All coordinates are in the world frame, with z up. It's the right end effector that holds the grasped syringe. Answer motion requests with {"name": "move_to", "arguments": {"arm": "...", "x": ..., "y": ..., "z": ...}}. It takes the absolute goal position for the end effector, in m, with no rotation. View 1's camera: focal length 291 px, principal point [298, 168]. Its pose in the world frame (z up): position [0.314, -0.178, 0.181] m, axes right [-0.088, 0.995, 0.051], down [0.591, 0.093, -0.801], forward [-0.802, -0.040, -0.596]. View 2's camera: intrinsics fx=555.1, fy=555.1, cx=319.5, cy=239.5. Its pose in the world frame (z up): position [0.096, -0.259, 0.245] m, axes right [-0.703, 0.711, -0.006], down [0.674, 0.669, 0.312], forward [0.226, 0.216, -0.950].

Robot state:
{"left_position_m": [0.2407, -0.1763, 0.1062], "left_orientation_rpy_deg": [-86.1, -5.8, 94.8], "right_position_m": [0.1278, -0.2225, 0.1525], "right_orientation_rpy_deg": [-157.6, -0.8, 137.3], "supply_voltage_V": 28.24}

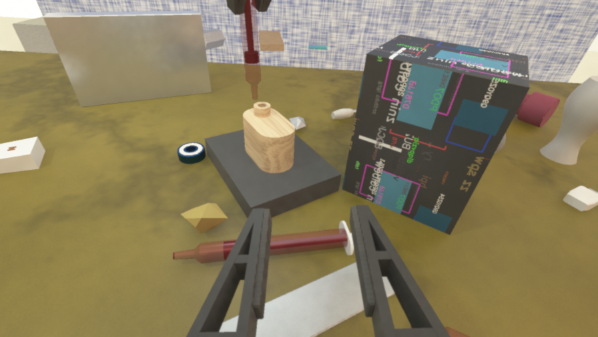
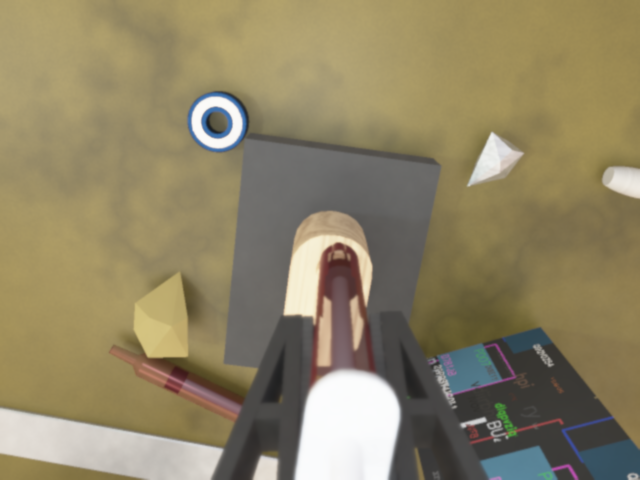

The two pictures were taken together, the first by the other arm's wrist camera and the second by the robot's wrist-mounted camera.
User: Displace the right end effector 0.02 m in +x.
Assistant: {"name": "move_to", "arguments": {"arm": "right", "x": 0.1478, "y": -0.2225, "z": 0.1525}}

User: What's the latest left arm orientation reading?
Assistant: [-86.1, -5.8, 94.8]
